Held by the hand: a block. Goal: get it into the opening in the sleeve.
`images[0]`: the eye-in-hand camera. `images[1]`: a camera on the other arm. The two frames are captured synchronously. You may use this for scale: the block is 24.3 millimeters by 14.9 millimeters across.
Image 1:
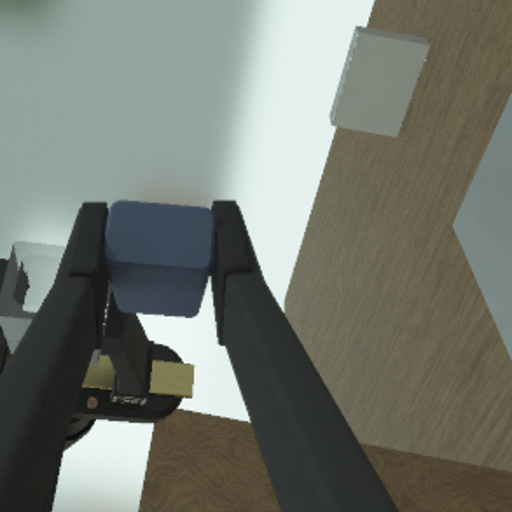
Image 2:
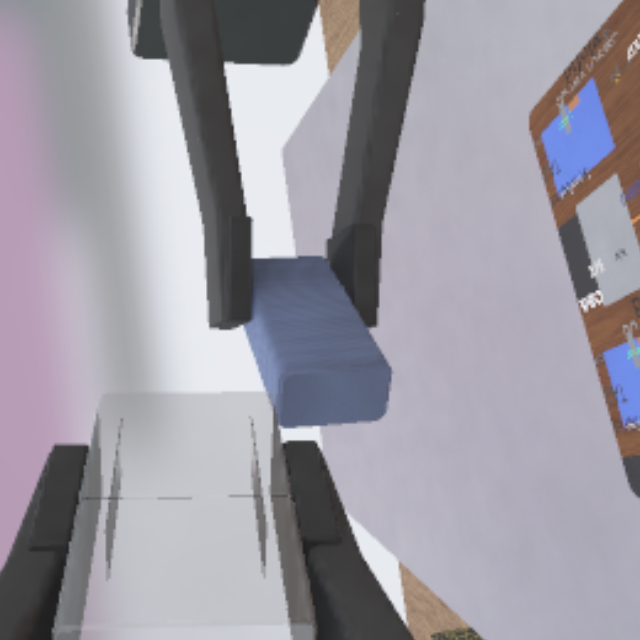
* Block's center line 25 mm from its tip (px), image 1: [160, 267]
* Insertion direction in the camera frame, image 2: [0.07, 0.37, -0.93]
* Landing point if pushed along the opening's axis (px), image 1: [155, 301]
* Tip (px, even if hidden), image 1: [160, 289]
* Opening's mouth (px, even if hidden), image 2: [186, 445]
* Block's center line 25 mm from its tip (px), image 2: [306, 335]
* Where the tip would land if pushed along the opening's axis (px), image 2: [345, 431]

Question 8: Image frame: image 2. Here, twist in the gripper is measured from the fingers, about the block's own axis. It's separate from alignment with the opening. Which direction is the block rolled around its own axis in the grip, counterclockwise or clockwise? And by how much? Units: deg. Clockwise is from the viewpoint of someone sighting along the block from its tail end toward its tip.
6 deg clockwise
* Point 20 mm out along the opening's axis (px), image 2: [186, 393]
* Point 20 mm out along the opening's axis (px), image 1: [57, 260]
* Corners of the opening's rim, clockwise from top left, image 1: [23, 253], [102, 262], [94, 312], [11, 303]

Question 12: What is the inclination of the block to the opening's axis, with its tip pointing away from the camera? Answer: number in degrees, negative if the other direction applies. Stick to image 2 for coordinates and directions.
6

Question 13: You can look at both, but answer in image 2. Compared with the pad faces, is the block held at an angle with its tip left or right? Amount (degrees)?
0 deg
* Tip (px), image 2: [335, 398]
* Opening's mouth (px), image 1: [58, 282]

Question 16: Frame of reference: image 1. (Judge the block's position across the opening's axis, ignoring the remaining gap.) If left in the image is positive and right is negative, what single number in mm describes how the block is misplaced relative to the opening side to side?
-30.7 mm
